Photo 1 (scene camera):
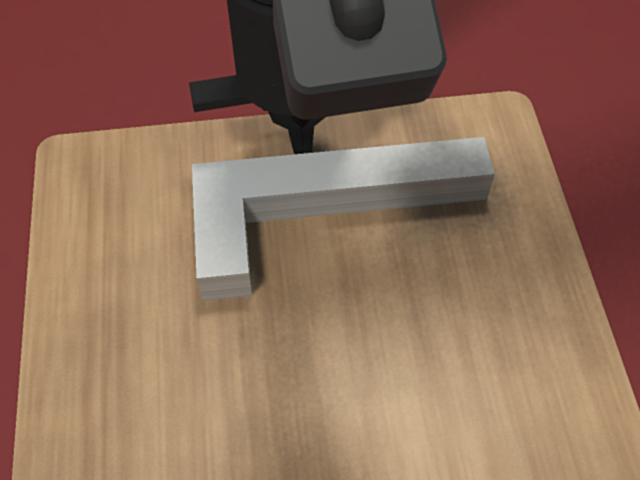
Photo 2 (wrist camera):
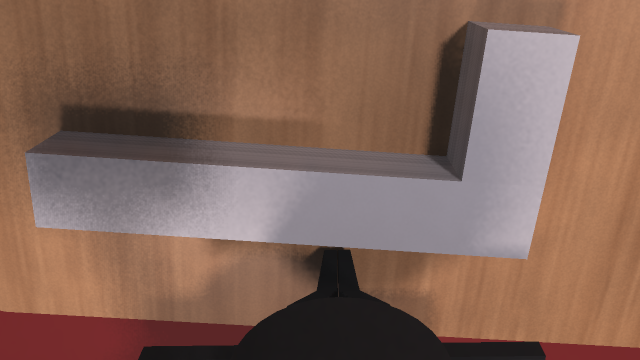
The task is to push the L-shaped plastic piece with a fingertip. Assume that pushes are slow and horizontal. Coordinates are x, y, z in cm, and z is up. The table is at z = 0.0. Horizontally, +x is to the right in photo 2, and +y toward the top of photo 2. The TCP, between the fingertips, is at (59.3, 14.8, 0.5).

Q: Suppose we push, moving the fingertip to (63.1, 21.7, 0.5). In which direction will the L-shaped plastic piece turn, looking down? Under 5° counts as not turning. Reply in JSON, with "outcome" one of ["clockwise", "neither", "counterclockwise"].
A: {"outcome": "counterclockwise"}

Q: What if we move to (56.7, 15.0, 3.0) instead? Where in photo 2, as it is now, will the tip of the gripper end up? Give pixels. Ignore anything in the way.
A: (247, 305)
